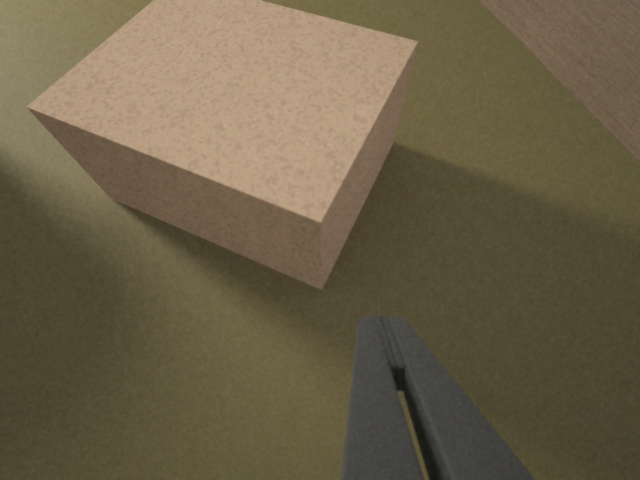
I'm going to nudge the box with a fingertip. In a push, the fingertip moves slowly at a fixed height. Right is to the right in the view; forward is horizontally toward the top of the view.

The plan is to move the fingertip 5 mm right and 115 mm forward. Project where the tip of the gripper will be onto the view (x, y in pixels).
[370, 78]

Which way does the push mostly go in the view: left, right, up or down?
up

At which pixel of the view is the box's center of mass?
[247, 128]

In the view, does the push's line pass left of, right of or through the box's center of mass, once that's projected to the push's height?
Right of it

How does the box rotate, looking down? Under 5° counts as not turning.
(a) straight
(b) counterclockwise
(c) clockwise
b
